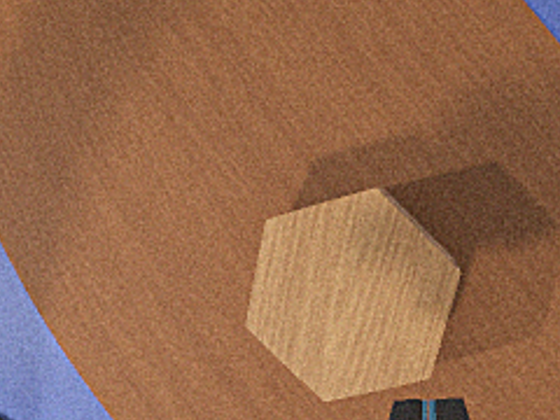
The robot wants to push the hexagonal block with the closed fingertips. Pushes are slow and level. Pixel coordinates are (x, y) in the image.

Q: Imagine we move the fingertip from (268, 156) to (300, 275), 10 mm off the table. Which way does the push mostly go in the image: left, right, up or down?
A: down

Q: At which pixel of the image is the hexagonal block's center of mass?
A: (353, 292)

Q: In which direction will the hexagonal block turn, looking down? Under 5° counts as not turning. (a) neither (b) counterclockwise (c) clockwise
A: b
